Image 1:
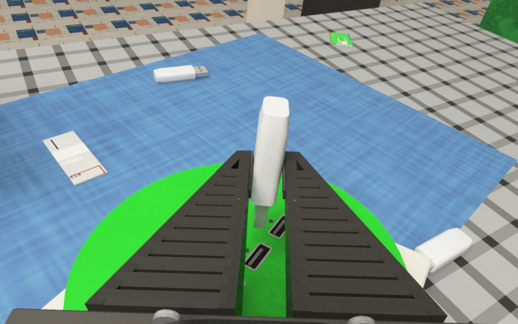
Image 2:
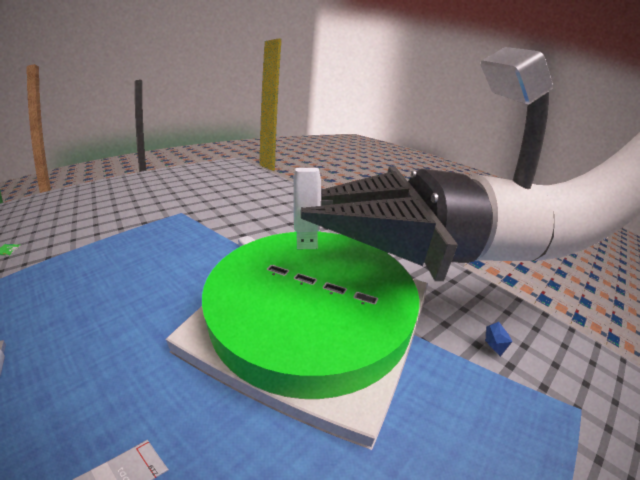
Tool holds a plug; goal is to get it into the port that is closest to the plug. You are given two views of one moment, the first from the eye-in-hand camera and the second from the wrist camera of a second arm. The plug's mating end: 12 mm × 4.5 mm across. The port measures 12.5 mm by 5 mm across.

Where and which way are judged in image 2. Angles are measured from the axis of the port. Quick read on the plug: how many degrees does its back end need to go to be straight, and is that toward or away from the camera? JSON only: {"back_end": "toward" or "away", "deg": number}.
{"back_end": "toward", "deg": 5}
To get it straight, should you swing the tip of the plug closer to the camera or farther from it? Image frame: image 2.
farther
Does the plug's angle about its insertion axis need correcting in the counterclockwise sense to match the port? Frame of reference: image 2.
No.
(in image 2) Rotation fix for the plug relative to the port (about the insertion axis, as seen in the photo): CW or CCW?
CW
